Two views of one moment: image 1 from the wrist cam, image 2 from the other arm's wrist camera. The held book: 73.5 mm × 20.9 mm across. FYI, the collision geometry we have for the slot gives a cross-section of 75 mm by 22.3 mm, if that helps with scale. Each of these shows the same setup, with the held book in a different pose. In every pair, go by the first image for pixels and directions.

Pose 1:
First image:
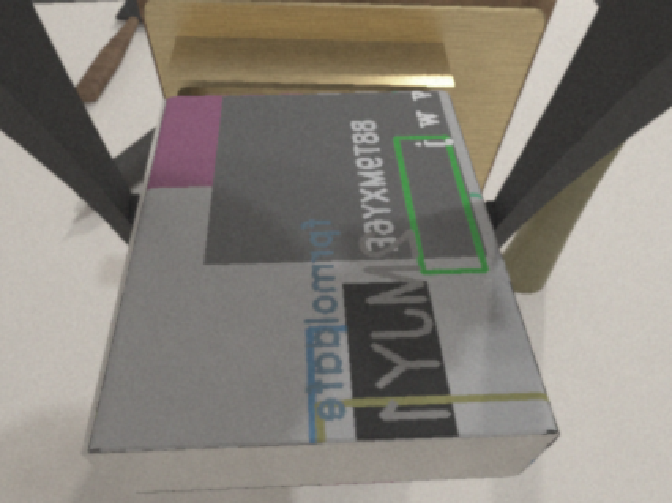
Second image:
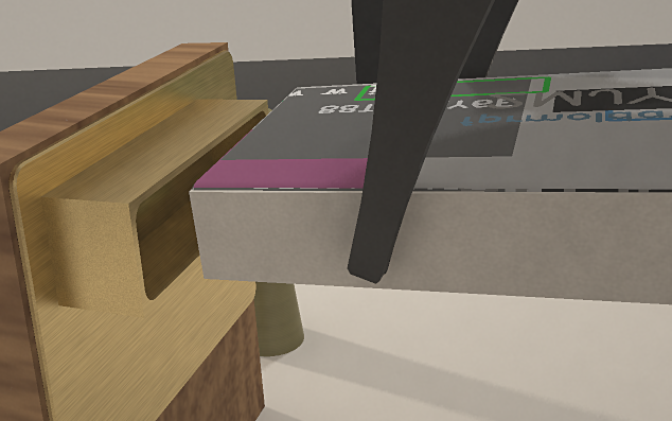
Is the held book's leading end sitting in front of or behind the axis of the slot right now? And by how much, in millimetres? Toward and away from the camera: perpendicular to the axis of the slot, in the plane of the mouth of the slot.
6.9 mm in front
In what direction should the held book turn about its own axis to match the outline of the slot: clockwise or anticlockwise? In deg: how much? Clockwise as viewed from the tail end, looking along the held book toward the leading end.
1° clockwise
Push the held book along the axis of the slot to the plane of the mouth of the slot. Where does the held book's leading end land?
(309, 104)

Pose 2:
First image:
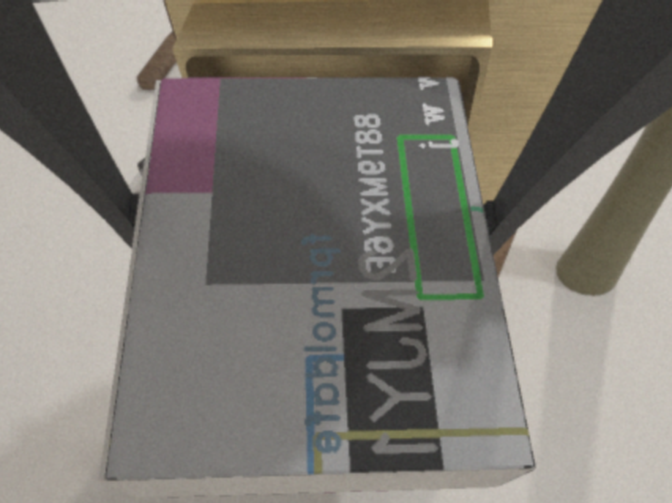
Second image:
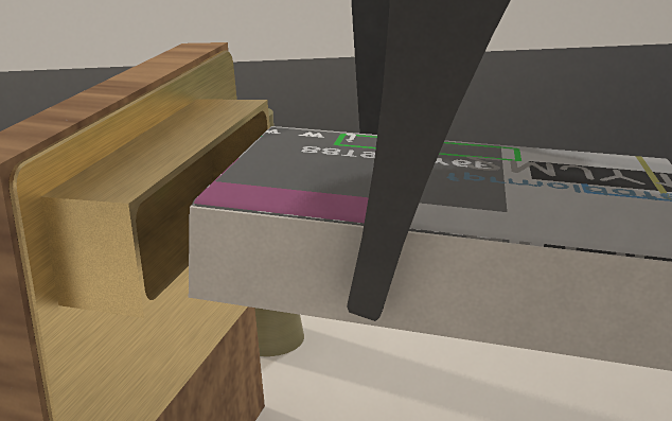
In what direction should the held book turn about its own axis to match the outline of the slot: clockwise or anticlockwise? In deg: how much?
5° anticlockwise
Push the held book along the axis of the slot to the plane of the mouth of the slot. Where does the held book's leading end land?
(314, 97)

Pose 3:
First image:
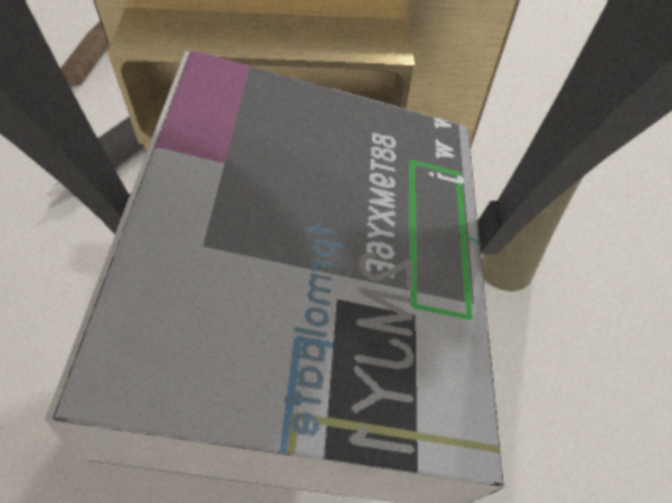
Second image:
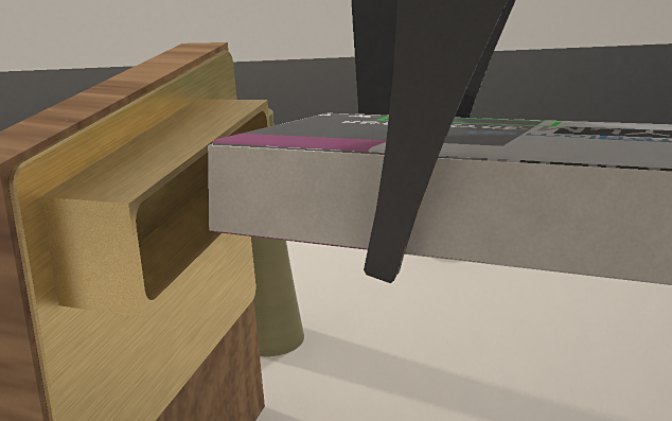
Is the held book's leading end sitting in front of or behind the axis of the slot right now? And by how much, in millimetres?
3.5 mm in front
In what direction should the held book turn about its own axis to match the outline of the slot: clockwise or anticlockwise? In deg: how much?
11° anticlockwise
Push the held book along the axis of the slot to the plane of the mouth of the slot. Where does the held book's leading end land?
(327, 103)

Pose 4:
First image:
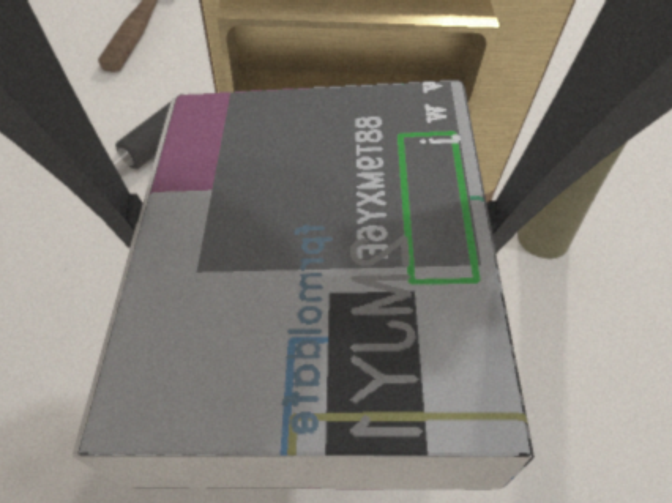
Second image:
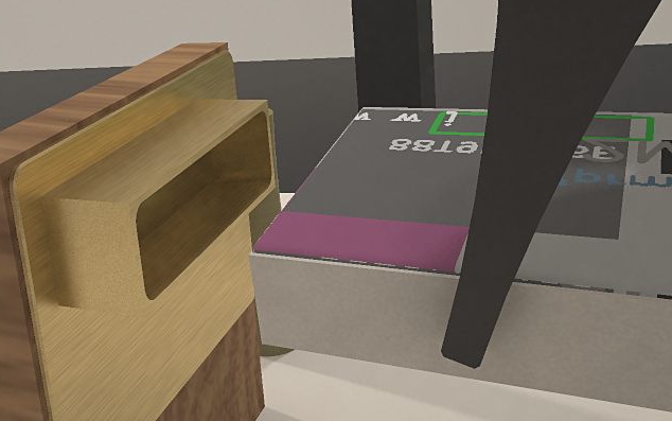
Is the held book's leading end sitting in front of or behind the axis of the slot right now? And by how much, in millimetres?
3.4 mm in front
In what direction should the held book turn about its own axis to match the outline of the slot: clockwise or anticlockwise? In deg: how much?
5° clockwise
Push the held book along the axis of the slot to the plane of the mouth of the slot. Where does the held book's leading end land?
(319, 60)

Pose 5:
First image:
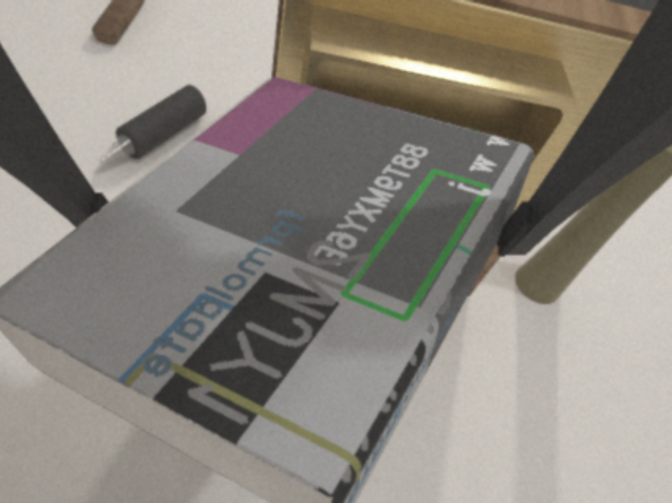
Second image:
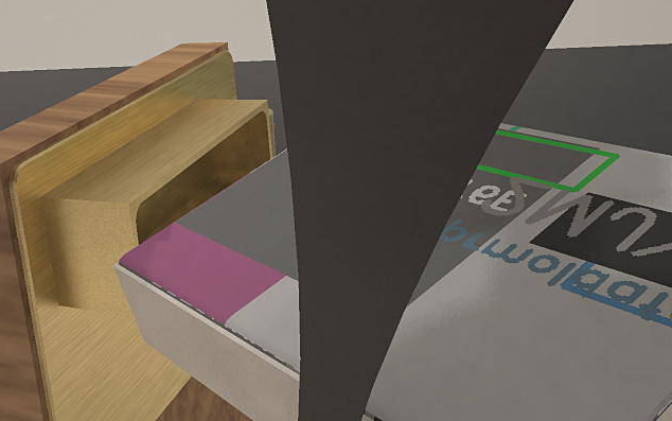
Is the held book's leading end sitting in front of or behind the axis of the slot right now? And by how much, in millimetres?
10.5 mm in front
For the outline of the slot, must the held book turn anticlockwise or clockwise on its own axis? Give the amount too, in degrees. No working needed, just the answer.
14° clockwise
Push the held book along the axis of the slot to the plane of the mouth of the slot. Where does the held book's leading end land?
(383, 99)

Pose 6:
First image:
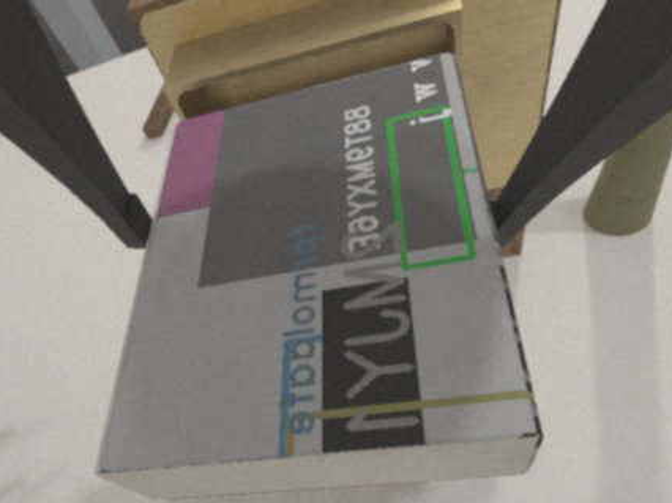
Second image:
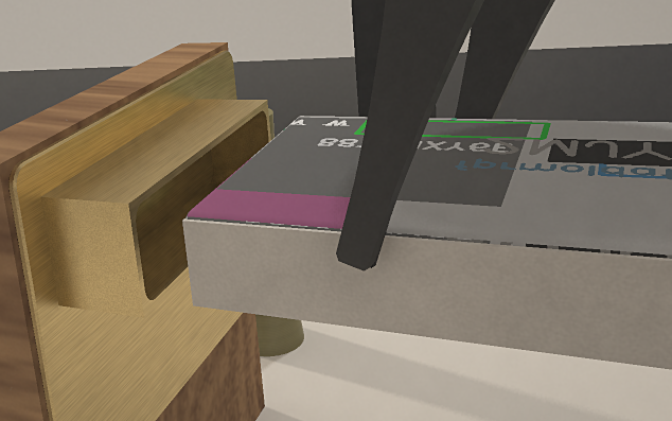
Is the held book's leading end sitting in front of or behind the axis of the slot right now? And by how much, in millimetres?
0.4 mm behind
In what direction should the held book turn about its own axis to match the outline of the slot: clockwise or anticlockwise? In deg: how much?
0°
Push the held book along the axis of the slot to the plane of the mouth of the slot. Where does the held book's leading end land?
(316, 101)
